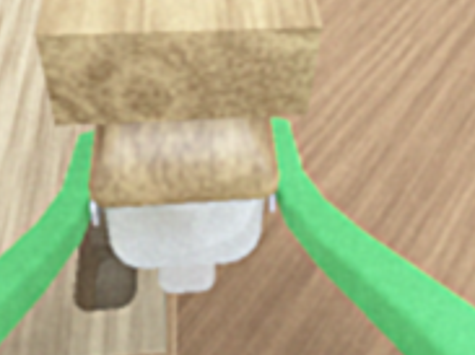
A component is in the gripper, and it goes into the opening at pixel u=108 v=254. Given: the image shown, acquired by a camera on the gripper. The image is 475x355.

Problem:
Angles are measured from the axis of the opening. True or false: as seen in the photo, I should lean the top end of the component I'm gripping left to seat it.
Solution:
True

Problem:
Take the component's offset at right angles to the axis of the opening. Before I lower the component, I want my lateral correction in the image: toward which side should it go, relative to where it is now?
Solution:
The left.
